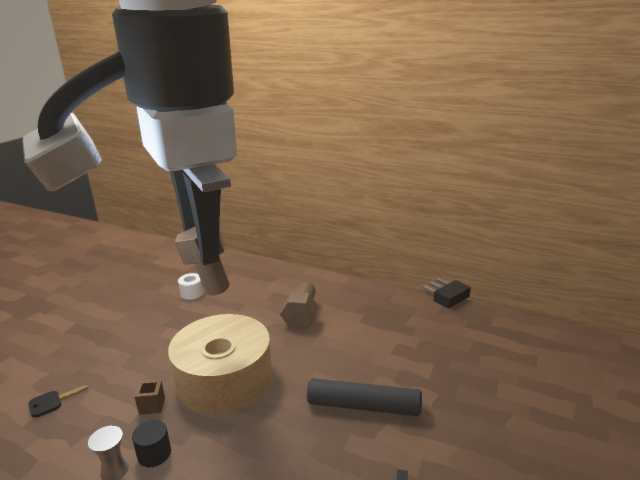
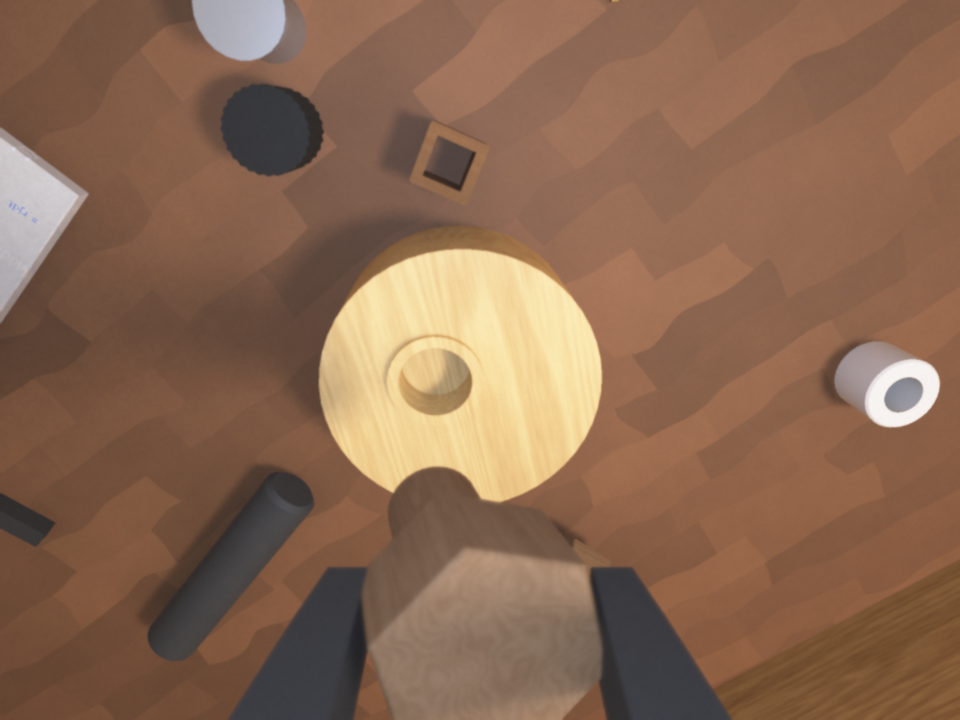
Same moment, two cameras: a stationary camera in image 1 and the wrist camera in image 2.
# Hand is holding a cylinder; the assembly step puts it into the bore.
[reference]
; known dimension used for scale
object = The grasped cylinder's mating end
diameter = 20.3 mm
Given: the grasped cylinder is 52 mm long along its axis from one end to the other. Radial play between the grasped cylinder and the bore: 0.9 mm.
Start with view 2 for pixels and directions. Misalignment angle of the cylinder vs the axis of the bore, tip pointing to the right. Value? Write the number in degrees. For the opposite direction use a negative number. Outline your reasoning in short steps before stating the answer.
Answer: Tip at x=432, y=506
50 mm back along its center line: x=492, y=652
If it were straight, that would be at x=425, y=707
The difference has a component of 64.4 px to the right
At about 6.82 px/mm, that's 64.4 / 6.82 = 9.4 mm
Its tail end leans asin(9.4 / 50) = 11° that way, so its tip points to the left
Final answer: -11

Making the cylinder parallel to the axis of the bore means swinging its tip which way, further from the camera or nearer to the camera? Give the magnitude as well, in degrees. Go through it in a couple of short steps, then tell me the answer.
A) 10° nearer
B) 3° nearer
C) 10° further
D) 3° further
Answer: Tip at x=432, y=506
50 mm back along its center line: x=492, y=652
If it were straight, that would be at x=425, y=707
The difference has a component of 44.8 px nearer to the camera
At about 5.03 px/mm, that's 44.8 / 5.03 = 8.9 mm
Its tail end leans asin(8.9 / 50) = 10° that way, so its tip points further from the camera
Final answer: A

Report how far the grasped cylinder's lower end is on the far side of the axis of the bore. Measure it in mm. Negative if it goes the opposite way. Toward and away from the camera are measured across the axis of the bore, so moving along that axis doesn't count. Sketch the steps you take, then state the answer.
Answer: View 2: tip at x=432, y=506, bore at x=435, y=382
View 1: tip at x=218, y=290, bore at x=218, y=346
Let g be the gap along the axis, d the offset away from view 2's camera, and s the offset to the right in view 2
s ≈ 0.3 mm
In view 2 it looks 27.5 mm out along the axis: 0.41 g + 0.91 d = 27.5
In view 1 it looks 43.7 mm out along the axis: 0.8 g + 0.11 d + 0.59 s = 43.7
Solving: g = 53.6 mm, d = 6.1 mm
Final answer: 6.1

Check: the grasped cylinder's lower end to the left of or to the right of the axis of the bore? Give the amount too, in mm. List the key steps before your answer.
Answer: Tip at x=432, y=506, bore at x=435, y=382
Gap along the axis ≈ 53.3 mm
Pushed straight in, it lands at x=435, y=401
Its miss has a component of 1.0 px to the right
Scale that way ≈ 3.33 px/mm
Offset = 1.0 / 3.33 = 0.3 mm
Final answer: Right, 0.3 mm
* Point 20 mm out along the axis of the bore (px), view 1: x=215, y=326
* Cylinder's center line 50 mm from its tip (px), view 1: x=196, y=234
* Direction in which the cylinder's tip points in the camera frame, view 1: [0.27, 0.90, 0.33]
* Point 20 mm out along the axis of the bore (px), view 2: x=434, y=412
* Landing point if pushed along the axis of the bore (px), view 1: x=225, y=344
